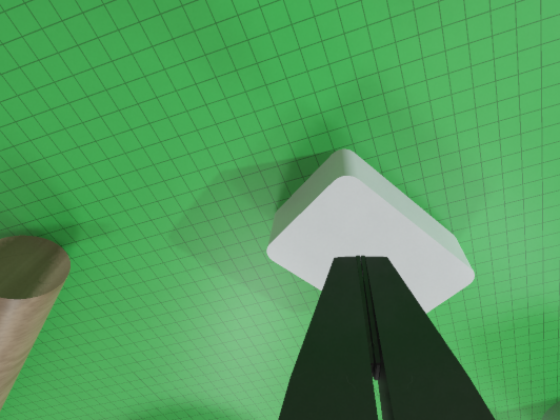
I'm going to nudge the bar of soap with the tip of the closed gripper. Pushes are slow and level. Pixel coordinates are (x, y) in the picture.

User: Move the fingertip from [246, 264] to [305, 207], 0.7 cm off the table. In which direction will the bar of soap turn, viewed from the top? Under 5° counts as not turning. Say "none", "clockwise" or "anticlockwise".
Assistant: clockwise
